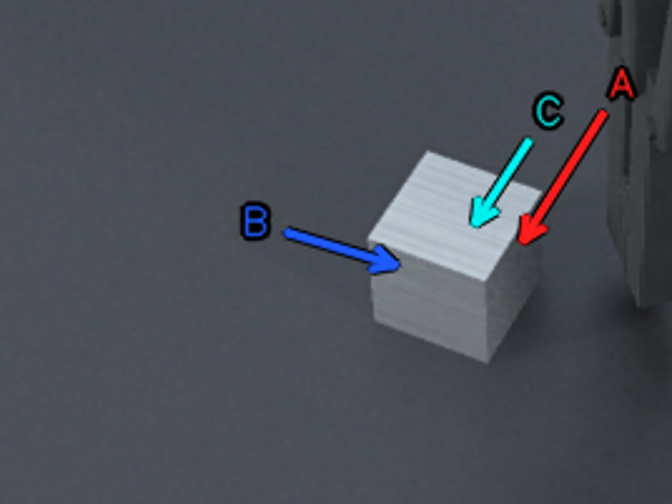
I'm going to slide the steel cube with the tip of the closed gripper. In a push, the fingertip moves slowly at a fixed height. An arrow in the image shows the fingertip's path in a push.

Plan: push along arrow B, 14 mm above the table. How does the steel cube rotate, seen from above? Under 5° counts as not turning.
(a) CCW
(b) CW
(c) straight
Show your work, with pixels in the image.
The push goes from (287, 232) to (394, 264).
In the image, it goes mostly right.
The center of mass is at (457, 256).
The push's line passes below the center of mass.
Pushing right, below the center of mass, turns it counterclockwise.
Answer: a
